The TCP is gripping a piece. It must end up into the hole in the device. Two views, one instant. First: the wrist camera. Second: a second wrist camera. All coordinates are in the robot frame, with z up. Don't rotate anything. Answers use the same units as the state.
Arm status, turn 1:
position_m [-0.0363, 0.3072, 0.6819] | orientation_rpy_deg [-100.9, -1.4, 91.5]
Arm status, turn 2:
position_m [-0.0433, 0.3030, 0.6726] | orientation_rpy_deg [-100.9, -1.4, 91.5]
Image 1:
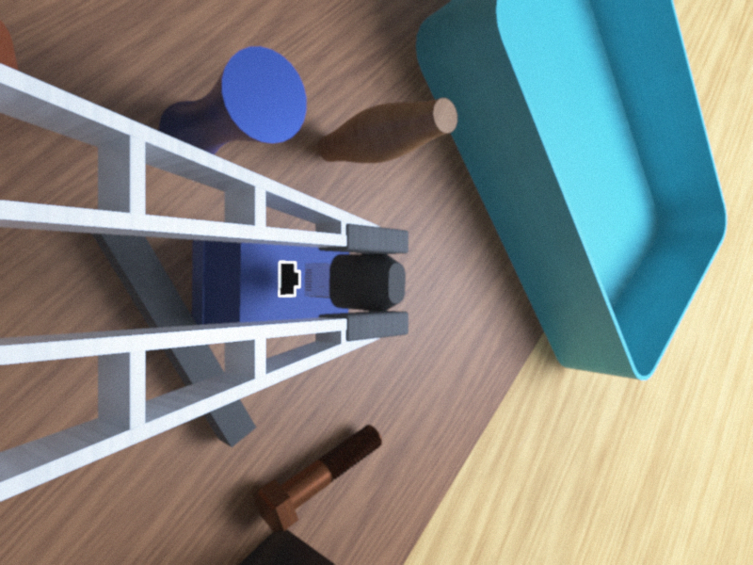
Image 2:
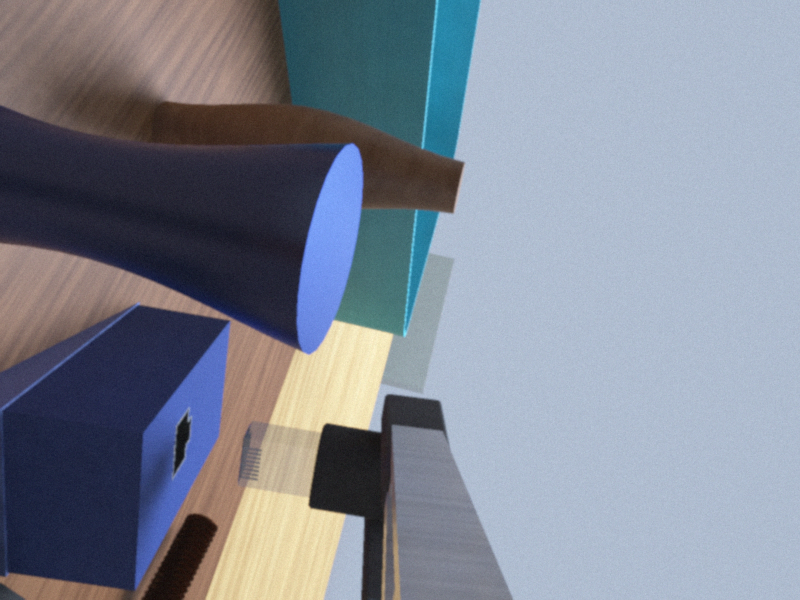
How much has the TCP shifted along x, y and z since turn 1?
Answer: [-0.0070, -0.0042, -0.0093]
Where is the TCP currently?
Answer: [-0.0433, 0.3030, 0.6726]
